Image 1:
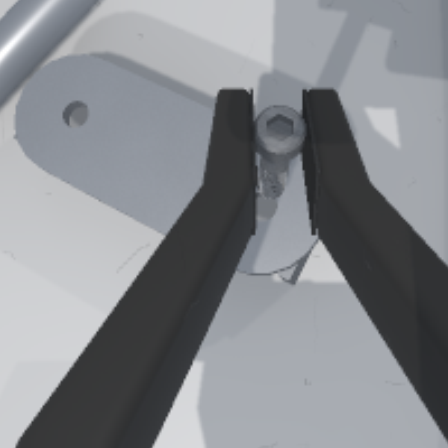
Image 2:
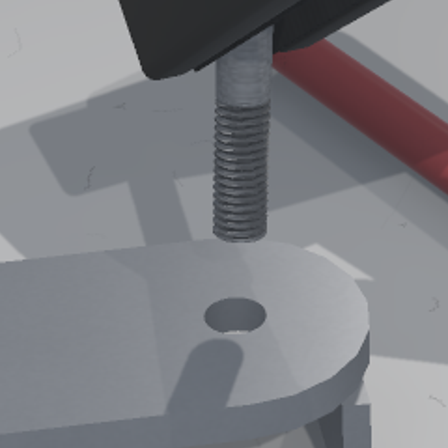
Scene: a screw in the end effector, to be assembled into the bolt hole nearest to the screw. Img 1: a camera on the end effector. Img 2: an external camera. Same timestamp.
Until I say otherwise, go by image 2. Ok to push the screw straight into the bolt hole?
No. Swing the screw's rear end 4° left and 11° towards the camera, pivoting on its tip. Move the screw 0.9 mm left and 3.7 mm towards the camera. Then push it straight in.
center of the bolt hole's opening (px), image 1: [262, 206]
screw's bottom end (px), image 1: [271, 186]
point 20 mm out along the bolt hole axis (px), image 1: [250, 187]
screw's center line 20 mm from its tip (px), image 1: [276, 152]
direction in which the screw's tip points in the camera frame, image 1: [0.00, 0.44, 0.90]
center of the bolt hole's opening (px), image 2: [235, 315]
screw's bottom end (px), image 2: [239, 233]
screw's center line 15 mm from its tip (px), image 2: [243, 100]
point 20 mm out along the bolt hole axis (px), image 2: [228, 157]
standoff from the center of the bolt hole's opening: 8.2 mm
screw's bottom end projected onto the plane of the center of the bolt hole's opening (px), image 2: [242, 295]
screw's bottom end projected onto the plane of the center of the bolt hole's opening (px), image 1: [274, 194]
